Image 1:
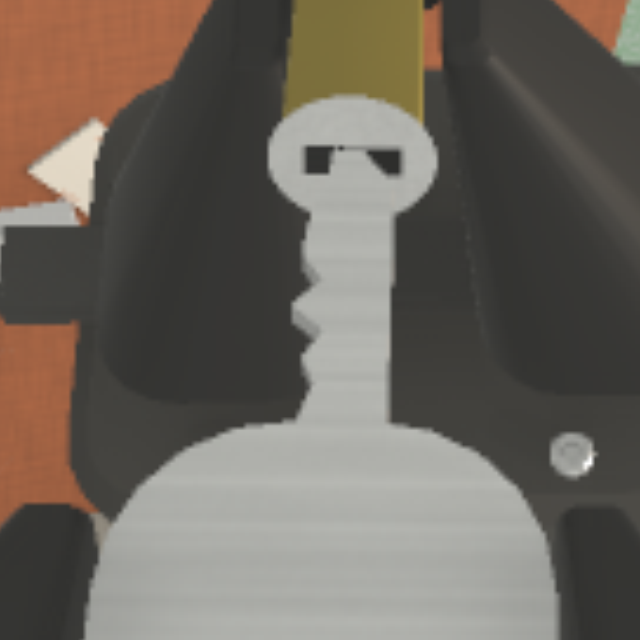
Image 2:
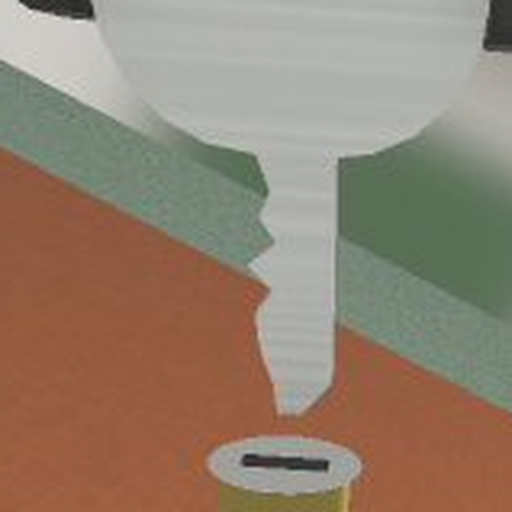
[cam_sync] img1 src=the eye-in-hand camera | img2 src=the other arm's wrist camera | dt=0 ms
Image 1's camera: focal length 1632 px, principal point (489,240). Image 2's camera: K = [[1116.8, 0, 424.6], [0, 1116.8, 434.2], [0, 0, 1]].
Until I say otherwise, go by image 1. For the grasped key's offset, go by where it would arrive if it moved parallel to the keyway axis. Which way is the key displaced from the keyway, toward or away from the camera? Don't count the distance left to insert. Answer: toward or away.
toward
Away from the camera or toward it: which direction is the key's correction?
Away from the camera.
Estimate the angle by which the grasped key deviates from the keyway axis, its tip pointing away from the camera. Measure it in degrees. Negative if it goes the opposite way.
-10
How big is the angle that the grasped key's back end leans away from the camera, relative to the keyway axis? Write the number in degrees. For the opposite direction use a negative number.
10
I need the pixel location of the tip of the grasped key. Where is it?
(348,159)
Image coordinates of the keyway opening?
(352,160)
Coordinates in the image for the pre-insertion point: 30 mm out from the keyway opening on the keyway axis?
(334,489)
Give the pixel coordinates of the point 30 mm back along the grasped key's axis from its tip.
(328,549)
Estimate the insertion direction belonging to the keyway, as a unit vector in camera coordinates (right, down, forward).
[-0.02, -0.71, 0.70]
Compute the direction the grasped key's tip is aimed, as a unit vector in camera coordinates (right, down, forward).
[-0.01, -0.83, 0.56]
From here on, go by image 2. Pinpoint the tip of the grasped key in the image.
(291,407)
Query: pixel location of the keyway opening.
(285,463)
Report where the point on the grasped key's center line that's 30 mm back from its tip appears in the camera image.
(291,39)
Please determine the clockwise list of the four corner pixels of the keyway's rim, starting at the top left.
(244,453), (330,460), (327,472), (238,466)
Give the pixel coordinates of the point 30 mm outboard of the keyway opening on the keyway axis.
(296,85)
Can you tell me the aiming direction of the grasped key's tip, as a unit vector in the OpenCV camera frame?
[-0.06, 0.86, 0.50]
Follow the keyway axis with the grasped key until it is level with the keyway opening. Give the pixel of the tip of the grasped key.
(290,447)
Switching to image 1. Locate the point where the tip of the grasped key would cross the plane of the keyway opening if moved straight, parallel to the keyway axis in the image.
(350,125)
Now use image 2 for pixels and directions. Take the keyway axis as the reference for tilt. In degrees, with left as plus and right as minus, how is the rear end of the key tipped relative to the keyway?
+2°
